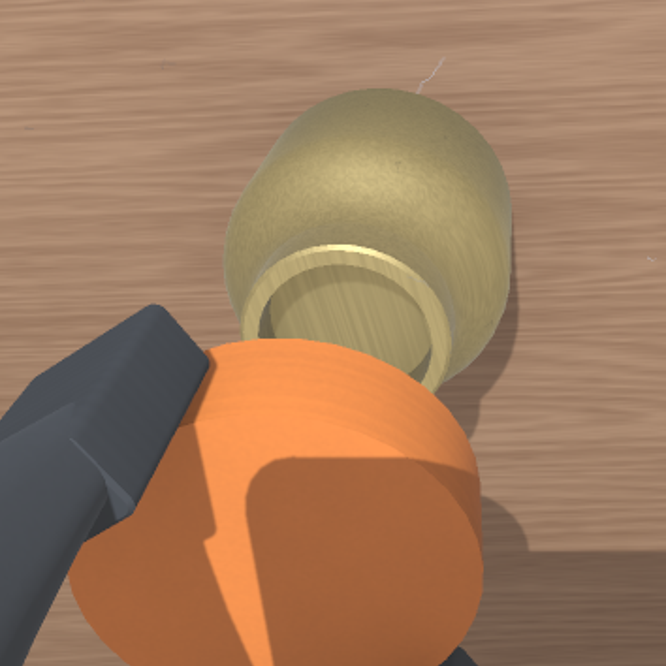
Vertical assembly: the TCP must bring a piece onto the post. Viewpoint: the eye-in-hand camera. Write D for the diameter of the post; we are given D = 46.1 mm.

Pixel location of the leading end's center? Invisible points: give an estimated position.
(294, 493)

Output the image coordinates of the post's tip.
(345, 343)

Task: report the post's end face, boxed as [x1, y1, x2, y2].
[243, 250, 446, 429]

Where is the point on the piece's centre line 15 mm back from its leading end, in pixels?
(279, 572)

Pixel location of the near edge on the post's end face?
(372, 255)

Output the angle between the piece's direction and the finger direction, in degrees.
5°

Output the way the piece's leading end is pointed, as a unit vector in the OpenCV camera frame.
[-0.04, -0.52, 0.85]

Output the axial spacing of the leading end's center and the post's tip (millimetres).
82.0 mm

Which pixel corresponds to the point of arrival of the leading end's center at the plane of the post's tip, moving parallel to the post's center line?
(369, 255)

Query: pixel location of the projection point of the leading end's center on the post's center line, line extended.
(262, 608)

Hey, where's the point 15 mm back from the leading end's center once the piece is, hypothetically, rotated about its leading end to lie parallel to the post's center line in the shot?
(272, 565)

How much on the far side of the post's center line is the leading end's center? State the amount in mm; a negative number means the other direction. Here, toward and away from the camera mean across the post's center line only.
-22.0

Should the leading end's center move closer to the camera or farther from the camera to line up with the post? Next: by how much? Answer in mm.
farther, 22.0 mm

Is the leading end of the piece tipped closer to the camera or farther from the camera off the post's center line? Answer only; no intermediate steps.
closer

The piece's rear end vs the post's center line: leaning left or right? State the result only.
right
